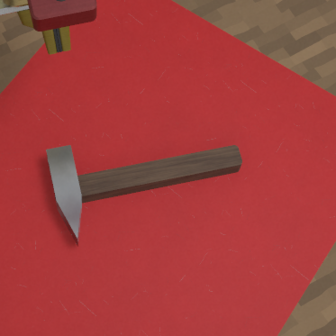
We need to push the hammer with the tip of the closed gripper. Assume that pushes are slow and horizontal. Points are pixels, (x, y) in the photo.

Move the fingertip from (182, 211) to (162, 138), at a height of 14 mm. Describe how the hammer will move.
It slides, and turns counterclockwise by about 30° (seen from above).
